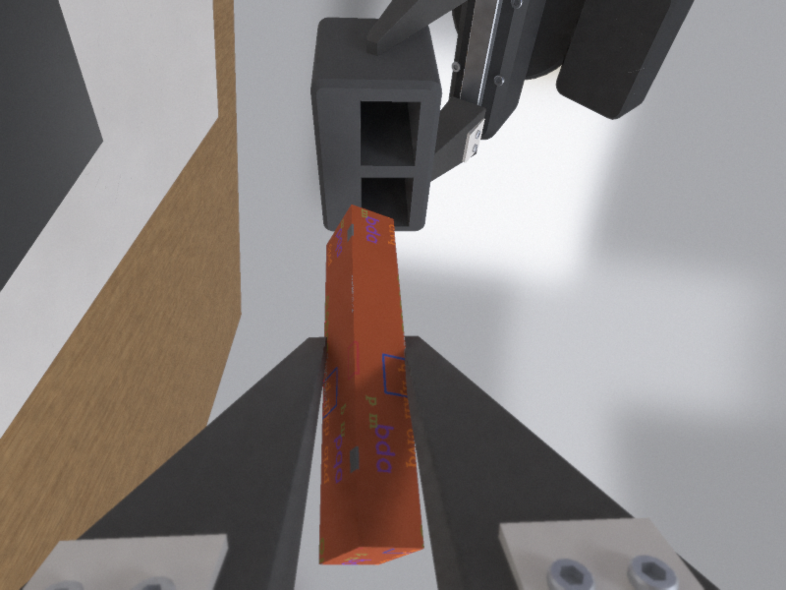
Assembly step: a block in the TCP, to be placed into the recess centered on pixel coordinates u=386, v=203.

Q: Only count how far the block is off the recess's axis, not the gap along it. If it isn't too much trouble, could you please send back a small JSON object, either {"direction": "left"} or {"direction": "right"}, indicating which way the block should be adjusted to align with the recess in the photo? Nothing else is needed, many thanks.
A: {"direction": "right"}

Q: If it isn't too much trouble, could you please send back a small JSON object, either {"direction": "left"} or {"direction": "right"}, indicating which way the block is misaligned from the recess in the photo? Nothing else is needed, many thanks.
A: {"direction": "left"}

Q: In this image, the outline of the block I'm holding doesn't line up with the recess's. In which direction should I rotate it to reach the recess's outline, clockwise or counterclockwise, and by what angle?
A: Counterclockwise, 26°.

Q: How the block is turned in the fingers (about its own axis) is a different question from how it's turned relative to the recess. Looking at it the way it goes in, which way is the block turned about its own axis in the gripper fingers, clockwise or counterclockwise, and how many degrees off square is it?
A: 26° clockwise

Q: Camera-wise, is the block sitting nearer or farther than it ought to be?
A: nearer
